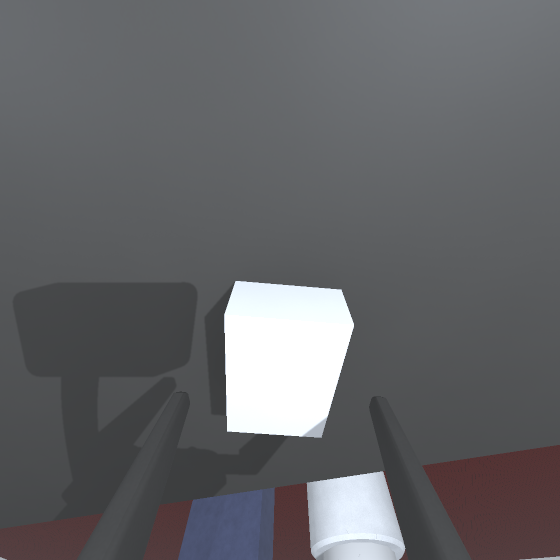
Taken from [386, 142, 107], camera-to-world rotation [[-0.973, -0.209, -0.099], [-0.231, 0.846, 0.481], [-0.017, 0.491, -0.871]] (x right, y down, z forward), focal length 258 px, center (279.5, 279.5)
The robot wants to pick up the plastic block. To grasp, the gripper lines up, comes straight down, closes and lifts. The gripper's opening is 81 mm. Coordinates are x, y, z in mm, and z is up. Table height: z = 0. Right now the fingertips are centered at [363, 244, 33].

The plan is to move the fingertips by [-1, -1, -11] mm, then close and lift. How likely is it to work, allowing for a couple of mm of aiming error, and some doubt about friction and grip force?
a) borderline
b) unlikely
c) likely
c

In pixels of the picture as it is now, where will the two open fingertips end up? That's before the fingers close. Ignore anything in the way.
[199, 376] and [366, 380]

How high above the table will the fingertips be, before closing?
22 mm
